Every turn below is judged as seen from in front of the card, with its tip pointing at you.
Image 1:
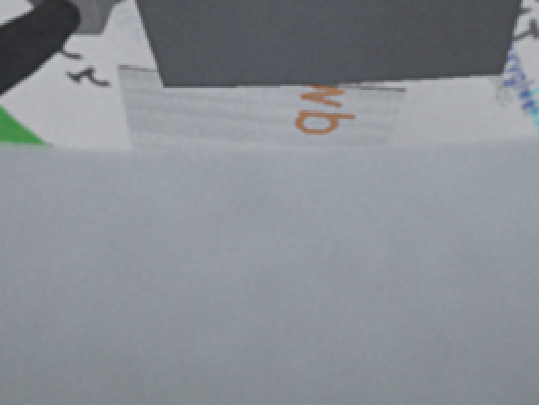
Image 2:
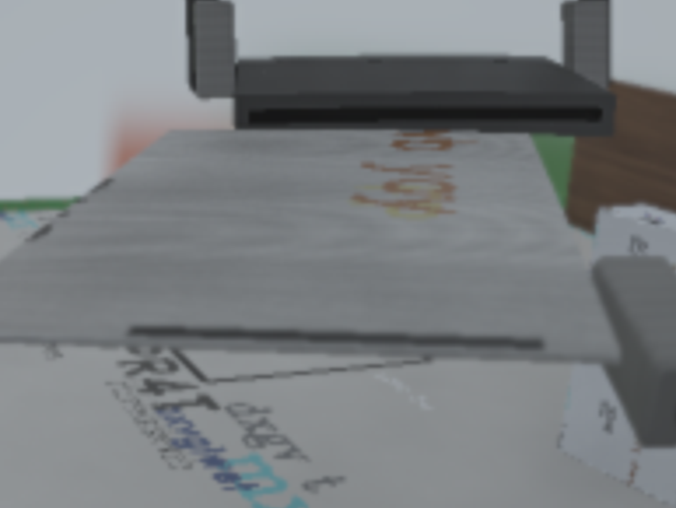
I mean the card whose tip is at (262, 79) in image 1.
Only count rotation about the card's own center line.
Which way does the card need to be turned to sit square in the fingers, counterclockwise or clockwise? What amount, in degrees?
0°

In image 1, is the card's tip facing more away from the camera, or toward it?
Toward

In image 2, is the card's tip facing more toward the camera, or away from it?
Away
